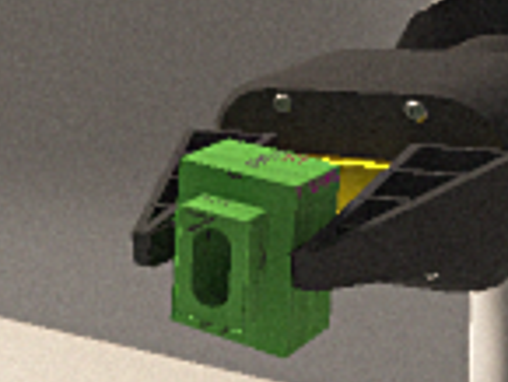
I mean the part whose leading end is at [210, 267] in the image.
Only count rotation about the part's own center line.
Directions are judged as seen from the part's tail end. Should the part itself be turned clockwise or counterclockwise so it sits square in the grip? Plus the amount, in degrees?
8.6° clockwise
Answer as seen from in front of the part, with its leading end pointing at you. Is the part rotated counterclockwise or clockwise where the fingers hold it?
clockwise
